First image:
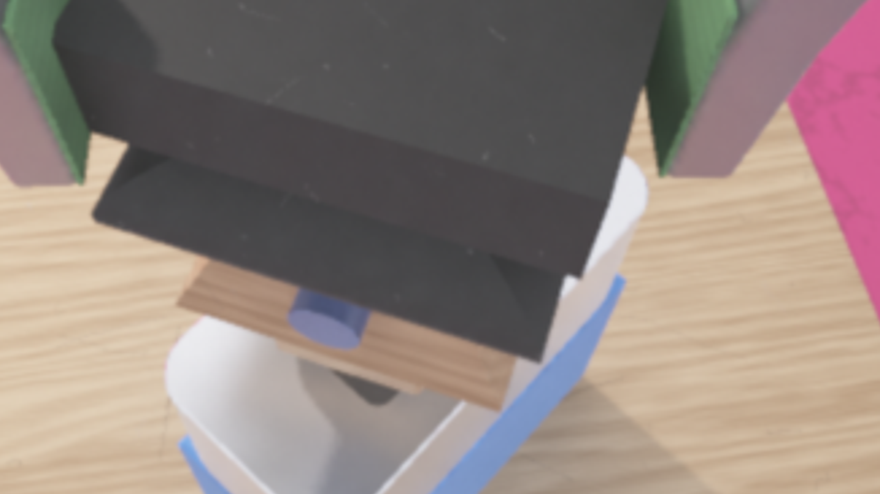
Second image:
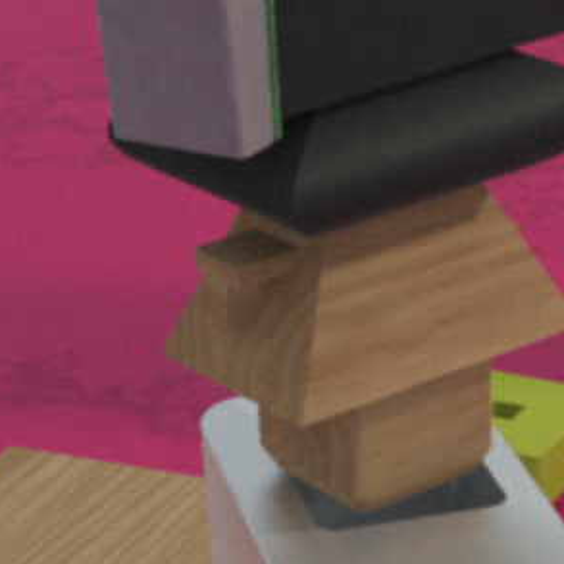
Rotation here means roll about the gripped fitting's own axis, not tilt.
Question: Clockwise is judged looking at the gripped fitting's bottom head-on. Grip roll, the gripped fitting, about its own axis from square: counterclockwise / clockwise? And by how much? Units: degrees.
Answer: 20 deg counterclockwise
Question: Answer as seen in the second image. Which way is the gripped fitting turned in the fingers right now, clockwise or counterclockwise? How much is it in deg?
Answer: 20 deg clockwise
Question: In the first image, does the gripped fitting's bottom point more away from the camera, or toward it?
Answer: Away
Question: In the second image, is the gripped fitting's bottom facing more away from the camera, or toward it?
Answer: Away
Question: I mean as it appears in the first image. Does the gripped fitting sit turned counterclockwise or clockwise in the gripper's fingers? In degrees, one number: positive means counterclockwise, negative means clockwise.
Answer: -20
